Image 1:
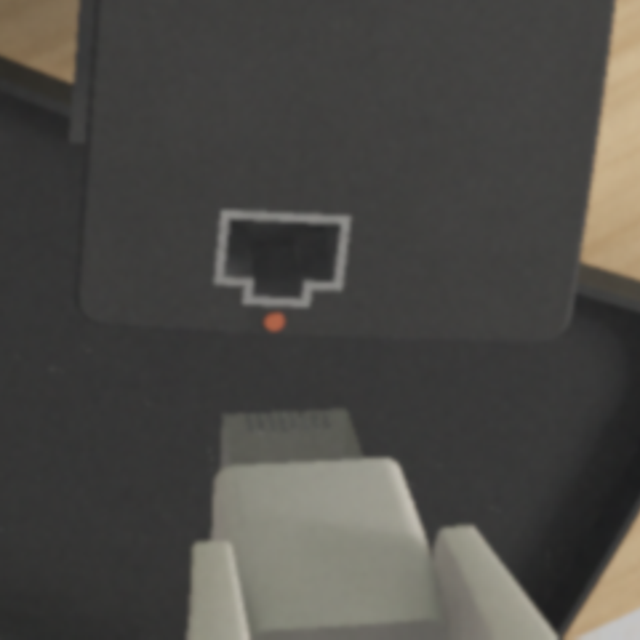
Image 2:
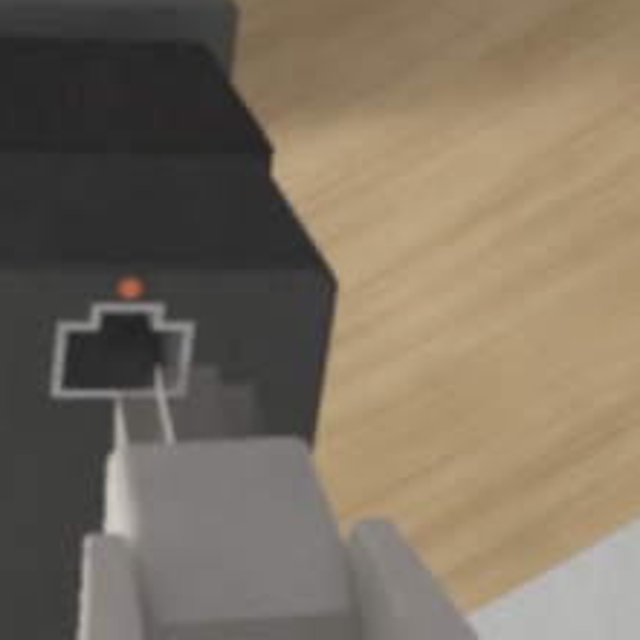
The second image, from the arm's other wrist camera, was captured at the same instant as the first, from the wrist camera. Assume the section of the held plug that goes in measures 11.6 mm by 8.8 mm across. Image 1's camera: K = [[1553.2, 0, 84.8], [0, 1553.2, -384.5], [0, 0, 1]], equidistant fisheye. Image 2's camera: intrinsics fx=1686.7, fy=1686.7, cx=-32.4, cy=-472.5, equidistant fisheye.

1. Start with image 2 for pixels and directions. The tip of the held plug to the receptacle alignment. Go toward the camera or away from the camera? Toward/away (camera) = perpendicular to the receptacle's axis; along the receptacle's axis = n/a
Away
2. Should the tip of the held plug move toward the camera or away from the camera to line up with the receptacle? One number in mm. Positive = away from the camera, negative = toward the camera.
+8
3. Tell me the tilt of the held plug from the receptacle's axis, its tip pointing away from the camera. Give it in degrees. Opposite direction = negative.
+1
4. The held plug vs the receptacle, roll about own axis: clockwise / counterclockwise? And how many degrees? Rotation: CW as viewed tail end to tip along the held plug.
Counterclockwise, 4°
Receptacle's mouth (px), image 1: (282, 250)
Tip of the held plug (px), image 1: (283, 440)
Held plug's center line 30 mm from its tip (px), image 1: (328, 626)
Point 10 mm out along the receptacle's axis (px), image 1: (287, 288)
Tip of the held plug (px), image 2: (183, 418)
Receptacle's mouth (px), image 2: (122, 360)
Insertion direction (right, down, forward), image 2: [-0.06, 0.00, 1.00]
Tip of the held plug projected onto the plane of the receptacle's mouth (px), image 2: (135, 287)
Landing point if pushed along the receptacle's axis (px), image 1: (269, 320)
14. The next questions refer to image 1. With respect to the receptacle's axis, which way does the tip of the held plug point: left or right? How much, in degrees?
Left, 3°
